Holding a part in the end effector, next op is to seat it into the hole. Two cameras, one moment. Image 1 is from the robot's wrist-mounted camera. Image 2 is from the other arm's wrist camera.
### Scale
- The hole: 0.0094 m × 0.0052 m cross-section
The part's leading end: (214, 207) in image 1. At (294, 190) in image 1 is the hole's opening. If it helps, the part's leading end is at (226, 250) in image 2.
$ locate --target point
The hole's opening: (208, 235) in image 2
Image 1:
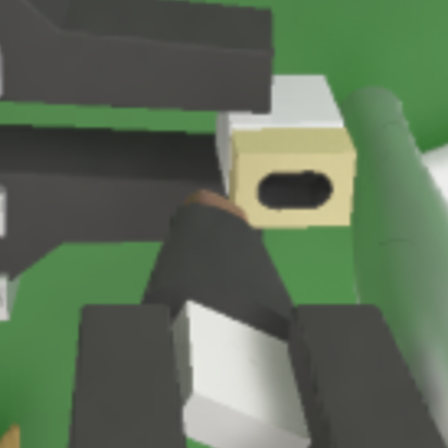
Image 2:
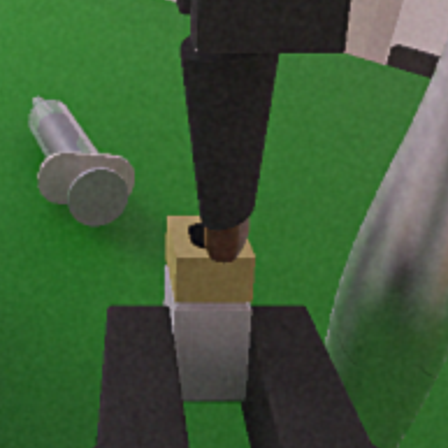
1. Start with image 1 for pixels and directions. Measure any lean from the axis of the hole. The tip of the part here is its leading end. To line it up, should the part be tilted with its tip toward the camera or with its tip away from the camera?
Tilt it 2.9° with its tip toward the camera.

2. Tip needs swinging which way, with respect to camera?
Toward the camera.

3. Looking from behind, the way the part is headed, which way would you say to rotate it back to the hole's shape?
Counterclockwise.

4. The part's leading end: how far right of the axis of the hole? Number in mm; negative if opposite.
-10.3

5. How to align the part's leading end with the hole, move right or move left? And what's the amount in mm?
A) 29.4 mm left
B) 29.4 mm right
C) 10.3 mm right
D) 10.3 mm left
C

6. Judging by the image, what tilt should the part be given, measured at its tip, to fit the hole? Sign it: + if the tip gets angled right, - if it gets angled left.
-2.3°

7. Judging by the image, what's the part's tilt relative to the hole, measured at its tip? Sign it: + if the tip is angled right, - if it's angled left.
2.3°

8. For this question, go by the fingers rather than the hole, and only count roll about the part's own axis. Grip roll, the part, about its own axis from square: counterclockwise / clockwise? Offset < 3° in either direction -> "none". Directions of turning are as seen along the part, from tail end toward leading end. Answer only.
clockwise
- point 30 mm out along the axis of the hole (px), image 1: (339, 333)
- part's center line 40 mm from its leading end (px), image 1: (237, 406)
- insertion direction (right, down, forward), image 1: [-0.02, -0.42, 0.91]
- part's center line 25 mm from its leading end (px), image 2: (231, 68)
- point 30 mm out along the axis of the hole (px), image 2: (219, 28)
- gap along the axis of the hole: 2.4 mm
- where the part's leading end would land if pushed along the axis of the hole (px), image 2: (225, 267)
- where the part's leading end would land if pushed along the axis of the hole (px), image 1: (212, 198)

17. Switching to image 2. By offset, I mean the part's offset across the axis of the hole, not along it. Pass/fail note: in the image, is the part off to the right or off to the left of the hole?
Off to the right
